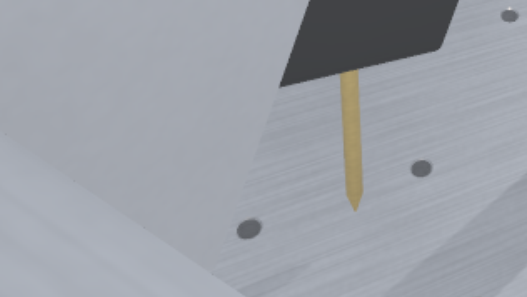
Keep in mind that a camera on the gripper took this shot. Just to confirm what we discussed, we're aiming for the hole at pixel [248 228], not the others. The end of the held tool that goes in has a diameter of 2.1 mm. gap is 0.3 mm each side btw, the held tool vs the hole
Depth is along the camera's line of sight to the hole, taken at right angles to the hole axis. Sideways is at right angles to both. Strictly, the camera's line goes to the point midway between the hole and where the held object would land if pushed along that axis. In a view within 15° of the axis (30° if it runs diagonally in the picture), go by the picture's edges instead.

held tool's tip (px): (355, 210)
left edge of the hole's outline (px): (236, 231)
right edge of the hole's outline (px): (260, 225)
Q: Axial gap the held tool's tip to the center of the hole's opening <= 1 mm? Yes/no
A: no
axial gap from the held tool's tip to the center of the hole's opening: 5.4 mm
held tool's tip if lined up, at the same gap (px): (244, 208)
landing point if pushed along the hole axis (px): (356, 230)
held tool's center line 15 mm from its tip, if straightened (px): (353, 150)
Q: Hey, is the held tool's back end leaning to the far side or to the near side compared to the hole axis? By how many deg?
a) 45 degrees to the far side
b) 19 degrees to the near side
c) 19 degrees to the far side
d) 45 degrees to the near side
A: c
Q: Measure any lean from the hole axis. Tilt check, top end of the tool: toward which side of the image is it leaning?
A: Right
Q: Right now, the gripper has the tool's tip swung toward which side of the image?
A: Left
